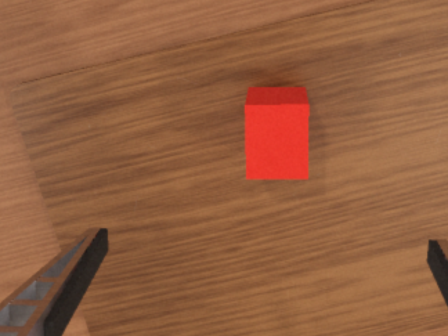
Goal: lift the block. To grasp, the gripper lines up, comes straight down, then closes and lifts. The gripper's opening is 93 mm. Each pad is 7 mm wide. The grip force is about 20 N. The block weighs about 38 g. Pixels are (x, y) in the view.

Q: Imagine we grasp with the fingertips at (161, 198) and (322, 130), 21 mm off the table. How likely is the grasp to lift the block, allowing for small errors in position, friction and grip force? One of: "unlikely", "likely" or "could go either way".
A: could go either way
